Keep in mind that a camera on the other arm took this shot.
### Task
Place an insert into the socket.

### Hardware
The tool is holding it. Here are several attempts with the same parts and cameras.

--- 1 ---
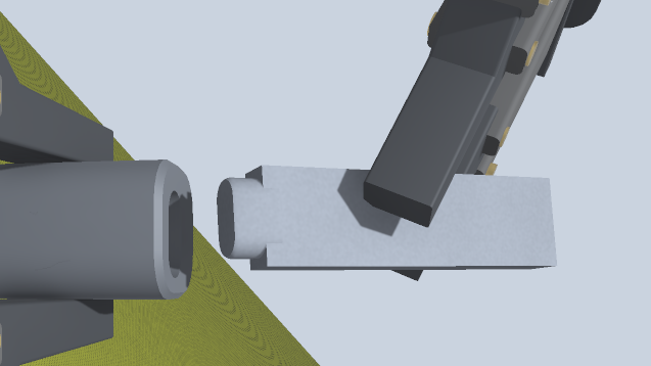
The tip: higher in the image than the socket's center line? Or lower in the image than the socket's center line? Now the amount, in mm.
2.6 mm higher

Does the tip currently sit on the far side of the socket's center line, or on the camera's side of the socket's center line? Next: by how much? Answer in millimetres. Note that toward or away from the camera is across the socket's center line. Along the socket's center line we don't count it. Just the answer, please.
1.2 mm to the camera's side

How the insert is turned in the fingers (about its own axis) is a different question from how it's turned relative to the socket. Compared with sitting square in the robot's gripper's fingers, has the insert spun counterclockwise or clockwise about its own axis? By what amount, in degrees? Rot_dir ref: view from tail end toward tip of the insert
22° counterclockwise
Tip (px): [225, 218]
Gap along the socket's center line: 9.0 mm

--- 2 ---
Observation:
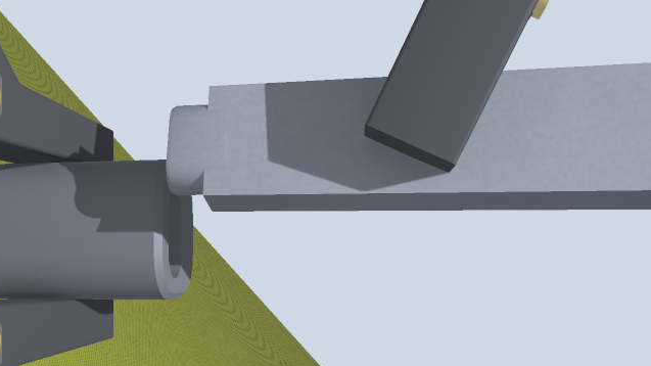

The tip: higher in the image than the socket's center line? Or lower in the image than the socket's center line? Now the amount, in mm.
13.3 mm higher

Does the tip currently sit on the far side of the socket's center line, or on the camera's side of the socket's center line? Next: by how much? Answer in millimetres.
13.5 mm to the camera's side

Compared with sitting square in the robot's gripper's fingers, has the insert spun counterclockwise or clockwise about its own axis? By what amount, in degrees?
15° clockwise
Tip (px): [173, 150]
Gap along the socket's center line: 3.8 mm

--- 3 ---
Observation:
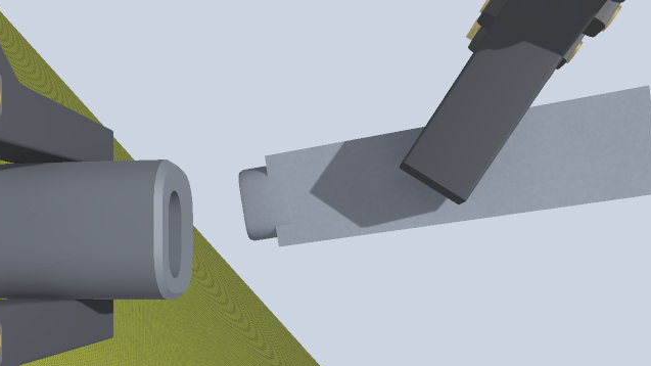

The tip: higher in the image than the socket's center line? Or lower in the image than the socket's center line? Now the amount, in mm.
5.0 mm higher

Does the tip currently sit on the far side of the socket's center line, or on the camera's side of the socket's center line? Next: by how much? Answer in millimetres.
17.2 mm to the far side

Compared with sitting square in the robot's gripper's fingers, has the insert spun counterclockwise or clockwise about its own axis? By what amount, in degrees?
6° counterclockwise
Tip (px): [245, 206]
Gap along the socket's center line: 9.5 mm

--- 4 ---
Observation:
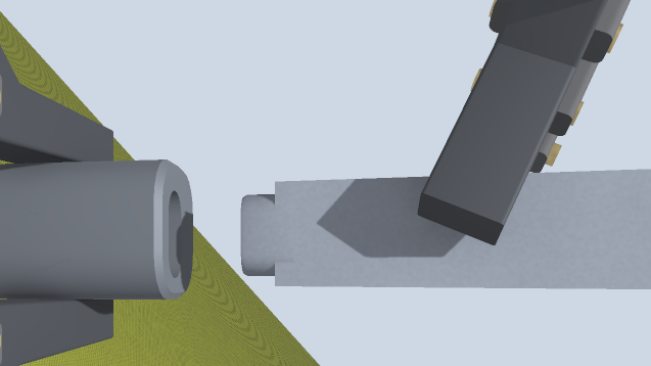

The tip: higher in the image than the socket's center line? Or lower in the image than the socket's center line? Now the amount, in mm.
0.3 mm lower

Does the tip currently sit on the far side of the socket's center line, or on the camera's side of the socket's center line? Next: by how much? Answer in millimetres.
0.3 mm to the far side

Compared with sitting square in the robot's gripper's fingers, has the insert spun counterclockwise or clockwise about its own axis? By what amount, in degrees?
21° counterclockwise
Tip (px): [244, 235]
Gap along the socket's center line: 11.9 mm

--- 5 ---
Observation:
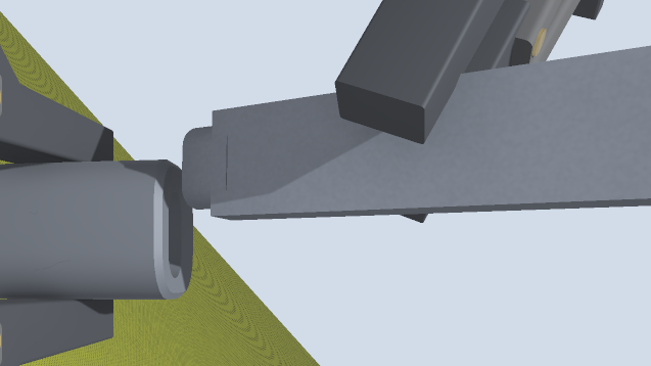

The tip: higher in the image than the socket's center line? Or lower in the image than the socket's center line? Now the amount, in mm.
10.9 mm higher

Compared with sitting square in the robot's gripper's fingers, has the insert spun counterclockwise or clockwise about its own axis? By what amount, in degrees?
25° counterclockwise
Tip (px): [193, 169]
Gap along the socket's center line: 3.5 mm

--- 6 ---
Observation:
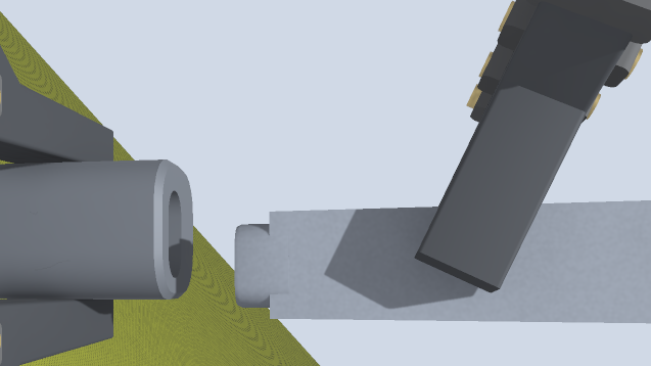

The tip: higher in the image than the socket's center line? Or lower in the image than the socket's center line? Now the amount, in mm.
5.3 mm lower

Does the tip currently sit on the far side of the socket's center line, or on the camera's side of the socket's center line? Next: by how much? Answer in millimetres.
2.7 mm to the camera's side

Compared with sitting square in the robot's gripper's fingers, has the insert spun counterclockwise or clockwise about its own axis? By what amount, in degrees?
5° counterclockwise
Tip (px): [238, 265]
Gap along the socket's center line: 11.4 mm

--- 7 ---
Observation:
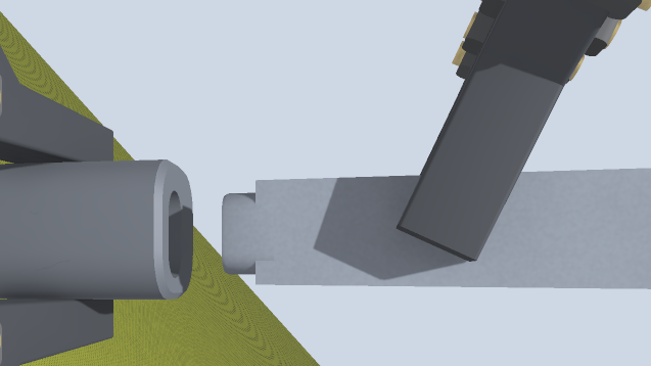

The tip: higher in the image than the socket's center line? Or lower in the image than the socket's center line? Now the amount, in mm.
0.0 mm

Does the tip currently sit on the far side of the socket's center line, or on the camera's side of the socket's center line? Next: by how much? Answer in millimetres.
0.0 mm

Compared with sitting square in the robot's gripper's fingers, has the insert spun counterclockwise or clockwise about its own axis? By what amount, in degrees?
0°
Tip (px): [225, 234]
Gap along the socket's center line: 8.8 mm
